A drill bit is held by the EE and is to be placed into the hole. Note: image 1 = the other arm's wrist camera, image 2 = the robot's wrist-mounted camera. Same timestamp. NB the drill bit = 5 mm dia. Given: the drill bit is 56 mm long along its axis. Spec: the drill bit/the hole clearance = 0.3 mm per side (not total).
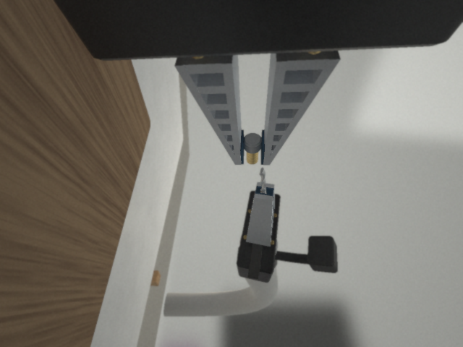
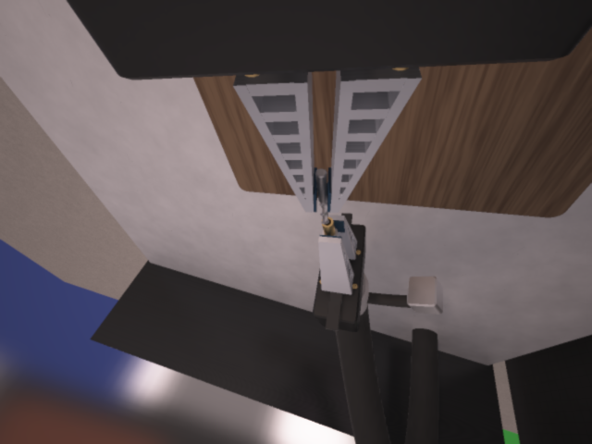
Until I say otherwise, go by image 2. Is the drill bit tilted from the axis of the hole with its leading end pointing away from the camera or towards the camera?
Away
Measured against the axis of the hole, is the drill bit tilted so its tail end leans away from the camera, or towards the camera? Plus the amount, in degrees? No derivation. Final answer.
7.1 degrees towards
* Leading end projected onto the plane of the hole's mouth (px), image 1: (262, 161)
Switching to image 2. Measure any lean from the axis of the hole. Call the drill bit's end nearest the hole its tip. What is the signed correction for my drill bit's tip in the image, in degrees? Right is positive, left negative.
4.3°
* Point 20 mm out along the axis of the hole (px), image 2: (323, 206)
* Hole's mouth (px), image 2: (327, 222)
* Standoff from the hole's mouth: 0.013 m
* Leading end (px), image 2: (324, 222)
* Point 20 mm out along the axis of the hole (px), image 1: (252, 172)
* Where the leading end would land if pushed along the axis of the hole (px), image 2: (327, 231)
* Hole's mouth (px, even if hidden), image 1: (252, 159)
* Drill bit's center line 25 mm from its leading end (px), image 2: (323, 204)
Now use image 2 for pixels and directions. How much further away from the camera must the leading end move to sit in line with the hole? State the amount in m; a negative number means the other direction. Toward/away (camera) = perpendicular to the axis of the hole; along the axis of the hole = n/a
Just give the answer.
0.007
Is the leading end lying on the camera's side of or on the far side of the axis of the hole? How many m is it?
0.007 m to the camera's side
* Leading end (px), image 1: (261, 169)
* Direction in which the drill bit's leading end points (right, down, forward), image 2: [0.14, 0.40, 0.91]
